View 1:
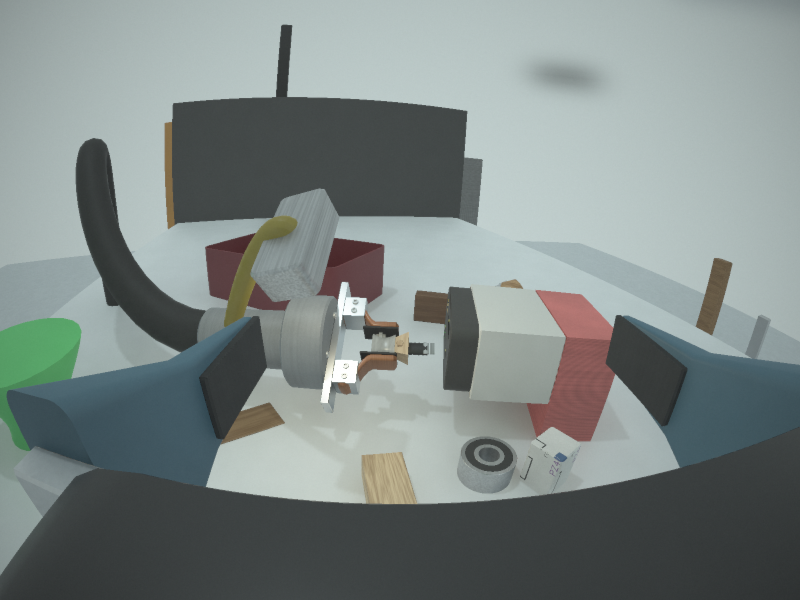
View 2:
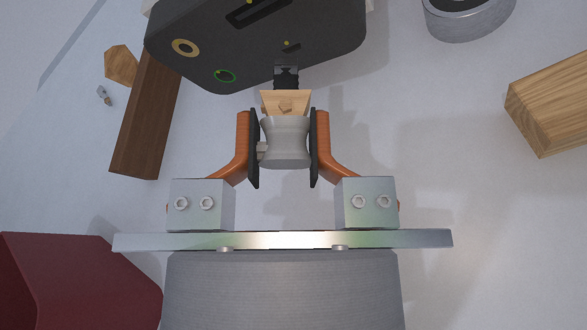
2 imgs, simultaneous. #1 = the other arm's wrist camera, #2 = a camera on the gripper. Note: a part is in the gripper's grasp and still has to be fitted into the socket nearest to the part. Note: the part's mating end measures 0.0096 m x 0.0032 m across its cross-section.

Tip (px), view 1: (434, 349)
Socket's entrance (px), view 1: (445, 355)
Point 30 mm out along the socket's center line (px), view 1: (405, 351)
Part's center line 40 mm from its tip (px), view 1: (381, 347)
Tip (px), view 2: (285, 59)
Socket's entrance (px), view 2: (292, 49)
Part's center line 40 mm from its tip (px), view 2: (286, 148)
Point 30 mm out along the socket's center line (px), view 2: (288, 109)
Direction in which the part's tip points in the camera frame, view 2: [-0.01, -0.96, 0.28]
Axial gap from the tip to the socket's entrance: 8.4 mm
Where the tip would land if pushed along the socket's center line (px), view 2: (287, 43)
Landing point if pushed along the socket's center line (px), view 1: (445, 350)
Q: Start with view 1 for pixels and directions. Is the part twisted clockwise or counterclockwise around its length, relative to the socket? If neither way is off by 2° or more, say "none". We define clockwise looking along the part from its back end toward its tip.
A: Clockwise
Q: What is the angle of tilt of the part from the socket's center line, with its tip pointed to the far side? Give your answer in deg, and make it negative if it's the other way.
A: 1
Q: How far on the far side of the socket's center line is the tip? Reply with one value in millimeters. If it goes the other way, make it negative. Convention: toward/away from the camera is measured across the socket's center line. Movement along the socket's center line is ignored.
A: -2.0
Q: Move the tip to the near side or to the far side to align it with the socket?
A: Far side
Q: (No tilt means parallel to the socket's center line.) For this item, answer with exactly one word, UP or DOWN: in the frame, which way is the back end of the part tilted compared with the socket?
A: DOWN
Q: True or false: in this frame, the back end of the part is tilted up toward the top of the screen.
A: False
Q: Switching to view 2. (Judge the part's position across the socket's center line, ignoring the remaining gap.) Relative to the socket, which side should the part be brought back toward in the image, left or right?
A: Right
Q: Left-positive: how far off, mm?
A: 2.5 mm
